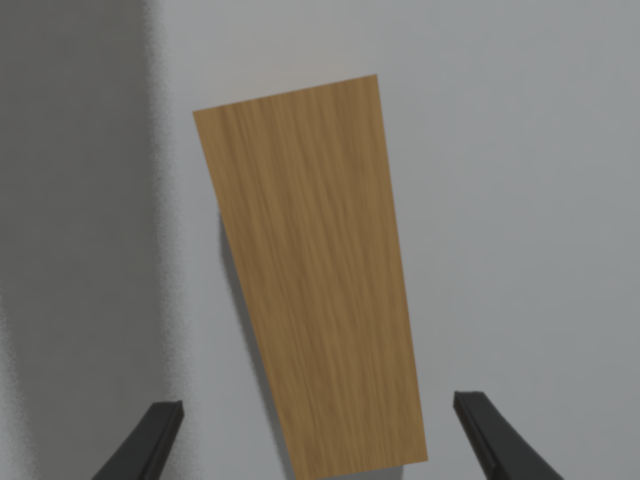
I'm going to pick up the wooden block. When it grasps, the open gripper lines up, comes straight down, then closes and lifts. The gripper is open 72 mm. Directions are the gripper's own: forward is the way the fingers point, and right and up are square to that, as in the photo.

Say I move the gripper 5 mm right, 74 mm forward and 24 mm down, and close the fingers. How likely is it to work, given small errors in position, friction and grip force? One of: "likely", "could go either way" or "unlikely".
could go either way

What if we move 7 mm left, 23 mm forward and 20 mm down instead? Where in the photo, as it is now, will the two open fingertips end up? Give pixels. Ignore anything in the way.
[191, 406] and [404, 398]

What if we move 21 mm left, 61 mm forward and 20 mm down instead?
[184, 342] and [352, 337]

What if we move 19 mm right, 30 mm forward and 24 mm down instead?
[272, 400] and [472, 393]
